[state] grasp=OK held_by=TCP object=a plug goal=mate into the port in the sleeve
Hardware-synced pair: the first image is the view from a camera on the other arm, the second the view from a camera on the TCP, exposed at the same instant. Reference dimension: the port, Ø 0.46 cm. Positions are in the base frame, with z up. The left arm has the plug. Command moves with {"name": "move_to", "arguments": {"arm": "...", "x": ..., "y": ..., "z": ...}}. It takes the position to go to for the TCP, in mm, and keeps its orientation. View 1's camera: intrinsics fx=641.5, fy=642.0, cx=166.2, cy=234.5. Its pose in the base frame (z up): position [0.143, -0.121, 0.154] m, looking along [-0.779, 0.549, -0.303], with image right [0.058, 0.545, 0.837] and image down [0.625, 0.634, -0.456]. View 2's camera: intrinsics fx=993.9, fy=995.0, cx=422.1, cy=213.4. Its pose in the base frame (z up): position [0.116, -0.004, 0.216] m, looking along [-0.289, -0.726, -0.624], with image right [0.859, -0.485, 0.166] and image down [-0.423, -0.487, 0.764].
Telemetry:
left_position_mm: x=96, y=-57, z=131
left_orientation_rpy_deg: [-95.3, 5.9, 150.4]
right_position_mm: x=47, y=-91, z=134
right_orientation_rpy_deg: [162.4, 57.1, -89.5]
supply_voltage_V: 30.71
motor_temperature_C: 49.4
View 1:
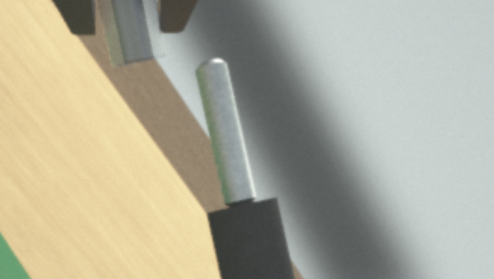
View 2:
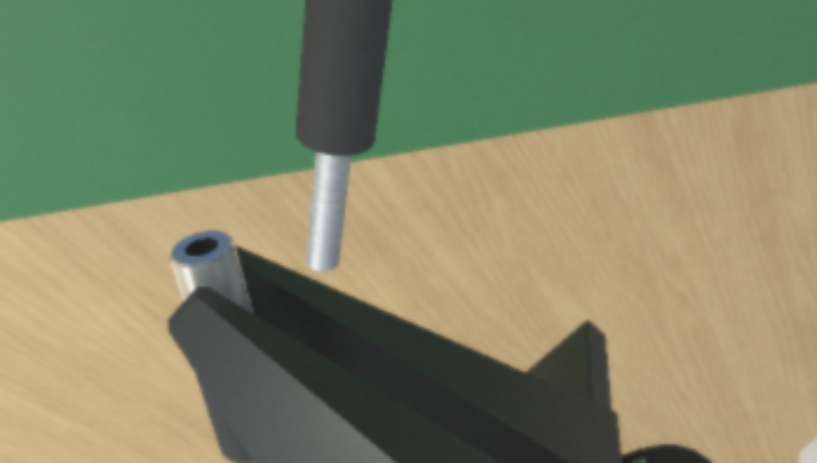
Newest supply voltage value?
30.71 V
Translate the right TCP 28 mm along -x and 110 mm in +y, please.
{"name": "move_to", "arguments": {"arm": "right", "x": 19, "y": 19, "z": 134}}
